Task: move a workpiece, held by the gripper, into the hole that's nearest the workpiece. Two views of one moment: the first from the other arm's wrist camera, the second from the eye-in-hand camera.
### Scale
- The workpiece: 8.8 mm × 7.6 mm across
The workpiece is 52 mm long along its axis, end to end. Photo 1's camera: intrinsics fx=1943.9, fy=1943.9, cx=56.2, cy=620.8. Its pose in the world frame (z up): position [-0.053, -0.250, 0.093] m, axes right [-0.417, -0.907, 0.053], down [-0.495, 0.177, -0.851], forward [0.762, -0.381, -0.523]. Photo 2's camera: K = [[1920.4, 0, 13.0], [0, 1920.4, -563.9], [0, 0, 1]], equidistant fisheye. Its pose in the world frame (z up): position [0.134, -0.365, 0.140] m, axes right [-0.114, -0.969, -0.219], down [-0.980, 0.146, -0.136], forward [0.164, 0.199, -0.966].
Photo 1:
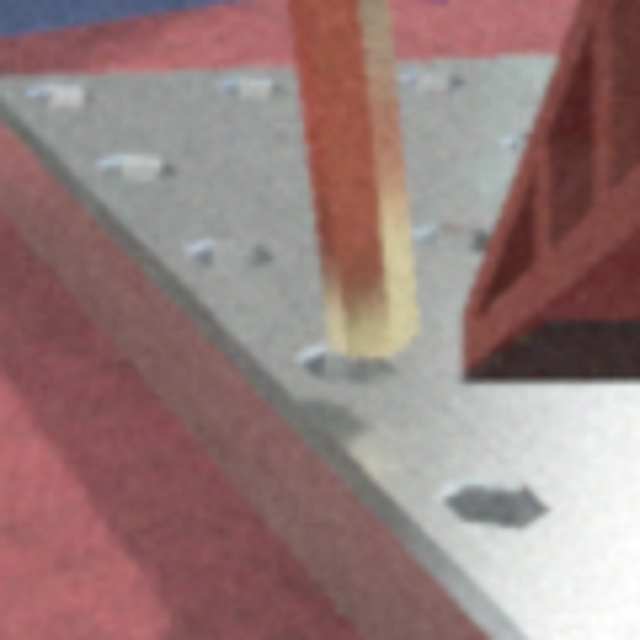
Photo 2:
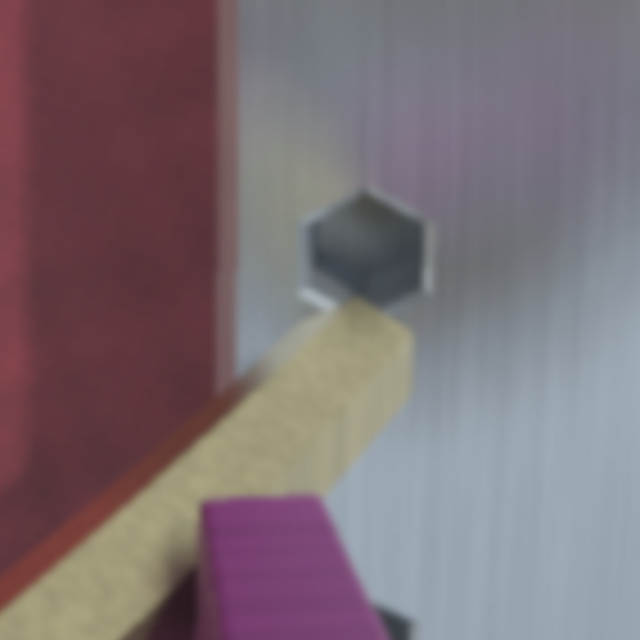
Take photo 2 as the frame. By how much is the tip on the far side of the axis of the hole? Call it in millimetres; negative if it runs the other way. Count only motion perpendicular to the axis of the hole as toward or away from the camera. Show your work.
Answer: Photo 2: tip at [357, 356], hole at [365, 258]
Photo 1: tip at [374, 340], hole at [345, 363]
Let g be the gap along the axis, d the offset away from photo 2's camera, and s the offset to the right in photo 2
s ≈ 0.5 mm
In photo 2 it looks 6.5 mm out along the axis: 0.29 g + 0.96 d - 0.01 s = 6.5
In photo 1 it looks 2.5 mm out along the axis: 0.92 g - 0.37 d + 0.15 s = 2.5
Solving: g = 4.8 mm, d = 5.3 mm
Answer: +5.3
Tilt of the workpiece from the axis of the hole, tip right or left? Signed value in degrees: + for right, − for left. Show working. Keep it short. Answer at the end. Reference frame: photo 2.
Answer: Tip at [357, 356]
30 mm back along its center line: [179, 534]
If it were straight, that would be at [327, 545]
The difference has a component of 148.8 px left
At about 19.76 px/mm, that's 148.8 / 19.76 = 7.5 mm
Its back end leans asin(7.5 / 30) = 14° that way, so its tip points right
Answer: +14
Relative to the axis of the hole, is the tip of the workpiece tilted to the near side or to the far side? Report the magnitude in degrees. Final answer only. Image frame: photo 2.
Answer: 2 deg to the near side
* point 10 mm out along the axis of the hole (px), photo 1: [358, 269]
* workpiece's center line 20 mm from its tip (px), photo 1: [354, 150]
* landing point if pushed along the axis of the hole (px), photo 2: [361, 333]
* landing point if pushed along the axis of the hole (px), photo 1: [367, 385]
